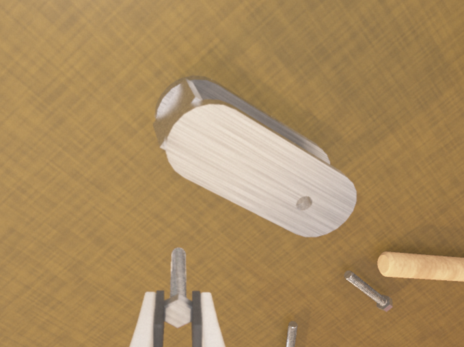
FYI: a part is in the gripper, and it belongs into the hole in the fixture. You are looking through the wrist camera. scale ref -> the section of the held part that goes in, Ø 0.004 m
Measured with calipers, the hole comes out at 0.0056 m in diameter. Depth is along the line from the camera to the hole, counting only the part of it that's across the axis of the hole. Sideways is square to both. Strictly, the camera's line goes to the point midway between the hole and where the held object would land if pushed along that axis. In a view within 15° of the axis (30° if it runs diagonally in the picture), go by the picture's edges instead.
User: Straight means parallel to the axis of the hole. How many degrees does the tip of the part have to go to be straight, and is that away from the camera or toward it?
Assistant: 18°, toward the camera
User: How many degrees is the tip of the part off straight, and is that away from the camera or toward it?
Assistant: 18°, away from the camera
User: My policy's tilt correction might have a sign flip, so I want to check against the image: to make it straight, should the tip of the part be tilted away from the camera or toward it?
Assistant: The tip should be tilted toward the camera.
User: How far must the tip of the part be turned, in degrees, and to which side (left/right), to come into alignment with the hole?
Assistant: 3 degrees, left
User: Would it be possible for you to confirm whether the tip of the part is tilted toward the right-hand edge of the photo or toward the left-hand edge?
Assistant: It is tilted toward the right-hand edge.
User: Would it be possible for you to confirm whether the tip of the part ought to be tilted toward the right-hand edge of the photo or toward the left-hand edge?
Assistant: It ought to be tilted toward the left-hand edge.
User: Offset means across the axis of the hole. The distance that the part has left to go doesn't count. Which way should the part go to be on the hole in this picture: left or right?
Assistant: right
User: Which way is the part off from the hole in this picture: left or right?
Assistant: left
